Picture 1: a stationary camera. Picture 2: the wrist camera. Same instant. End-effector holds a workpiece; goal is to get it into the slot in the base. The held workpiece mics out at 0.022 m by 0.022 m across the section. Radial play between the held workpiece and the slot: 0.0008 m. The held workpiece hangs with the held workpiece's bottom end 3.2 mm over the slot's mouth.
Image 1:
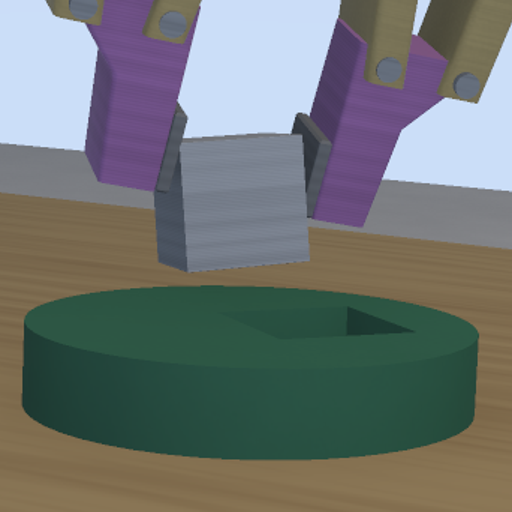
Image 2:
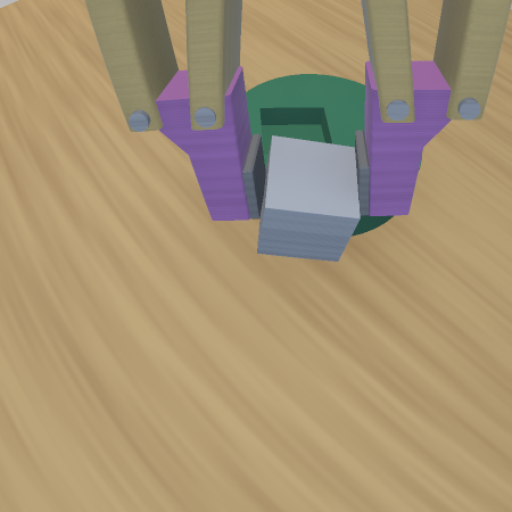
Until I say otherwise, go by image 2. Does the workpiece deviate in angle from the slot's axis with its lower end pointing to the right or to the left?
Left

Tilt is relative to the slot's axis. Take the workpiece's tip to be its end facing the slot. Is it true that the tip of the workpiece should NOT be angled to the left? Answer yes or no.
yes

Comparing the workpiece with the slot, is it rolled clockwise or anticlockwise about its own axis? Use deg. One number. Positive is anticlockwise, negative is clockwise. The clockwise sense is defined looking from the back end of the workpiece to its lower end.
-8

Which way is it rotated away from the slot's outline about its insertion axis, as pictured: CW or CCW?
CW

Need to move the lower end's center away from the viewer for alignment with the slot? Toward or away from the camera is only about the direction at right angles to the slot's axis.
Yes

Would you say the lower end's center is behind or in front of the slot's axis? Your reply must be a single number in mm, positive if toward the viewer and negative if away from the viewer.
+42.1

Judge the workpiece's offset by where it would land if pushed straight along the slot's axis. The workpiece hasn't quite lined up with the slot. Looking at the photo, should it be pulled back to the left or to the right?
It should be pulled back to the left.

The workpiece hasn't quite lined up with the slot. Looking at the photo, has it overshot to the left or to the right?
It has overshot to the right.

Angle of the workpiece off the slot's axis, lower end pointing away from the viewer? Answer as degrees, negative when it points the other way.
+4

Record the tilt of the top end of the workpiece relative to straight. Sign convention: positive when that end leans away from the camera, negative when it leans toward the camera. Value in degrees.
-4°
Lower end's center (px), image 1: [232, 261]
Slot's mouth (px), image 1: [315, 322]
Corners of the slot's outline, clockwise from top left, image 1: [217, 312], [347, 306], [417, 332], [280, 339]
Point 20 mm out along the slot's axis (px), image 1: [321, 196]
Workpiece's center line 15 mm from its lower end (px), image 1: [227, 178]
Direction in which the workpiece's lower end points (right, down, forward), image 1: [0.05, 1.00, 0.07]
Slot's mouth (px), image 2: [295, 129]
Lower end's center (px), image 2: [299, 223]
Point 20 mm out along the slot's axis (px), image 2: [301, 82]
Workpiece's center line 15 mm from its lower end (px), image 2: [308, 192]
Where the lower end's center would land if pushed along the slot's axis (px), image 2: [298, 229]
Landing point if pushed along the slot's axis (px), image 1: [231, 279]

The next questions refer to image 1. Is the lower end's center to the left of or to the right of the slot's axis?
Left

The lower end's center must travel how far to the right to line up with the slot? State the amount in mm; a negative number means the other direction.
+14.4
